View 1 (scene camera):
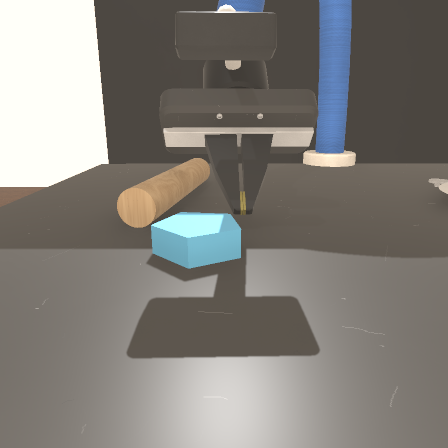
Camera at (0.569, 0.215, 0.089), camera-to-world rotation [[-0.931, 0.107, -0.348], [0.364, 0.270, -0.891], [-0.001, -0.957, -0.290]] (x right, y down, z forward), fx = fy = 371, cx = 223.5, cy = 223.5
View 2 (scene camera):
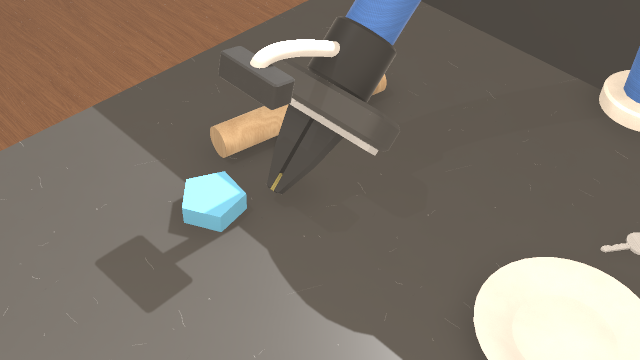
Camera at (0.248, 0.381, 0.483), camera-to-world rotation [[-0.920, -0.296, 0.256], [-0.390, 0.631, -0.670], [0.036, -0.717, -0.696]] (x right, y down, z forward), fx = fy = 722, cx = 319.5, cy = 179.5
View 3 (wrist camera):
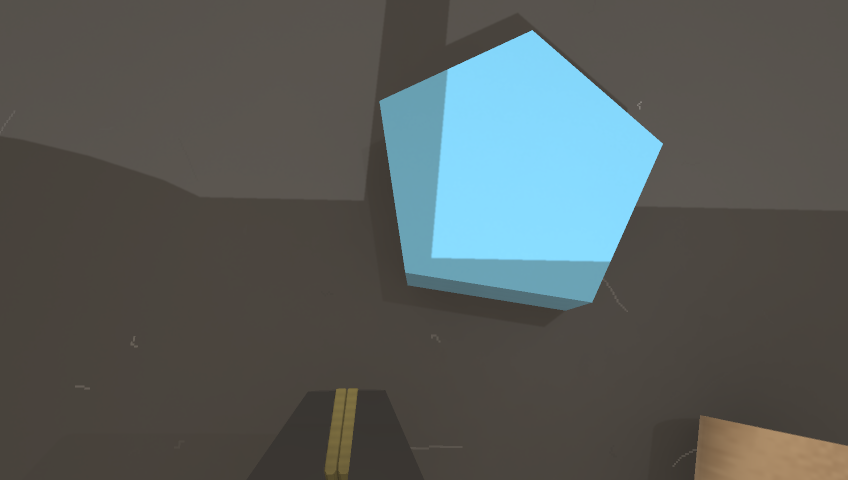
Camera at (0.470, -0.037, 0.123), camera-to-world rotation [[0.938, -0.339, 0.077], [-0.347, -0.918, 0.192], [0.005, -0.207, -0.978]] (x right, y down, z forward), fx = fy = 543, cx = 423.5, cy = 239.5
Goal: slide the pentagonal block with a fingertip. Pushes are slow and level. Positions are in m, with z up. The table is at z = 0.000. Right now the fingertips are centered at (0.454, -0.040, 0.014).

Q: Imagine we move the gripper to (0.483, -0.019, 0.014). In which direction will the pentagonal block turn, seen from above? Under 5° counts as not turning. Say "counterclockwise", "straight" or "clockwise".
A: straight

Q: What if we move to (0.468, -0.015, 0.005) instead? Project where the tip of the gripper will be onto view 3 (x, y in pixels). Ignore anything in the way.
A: (380, 265)

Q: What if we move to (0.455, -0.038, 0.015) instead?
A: (350, 387)

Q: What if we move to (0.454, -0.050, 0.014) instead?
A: (366, 454)
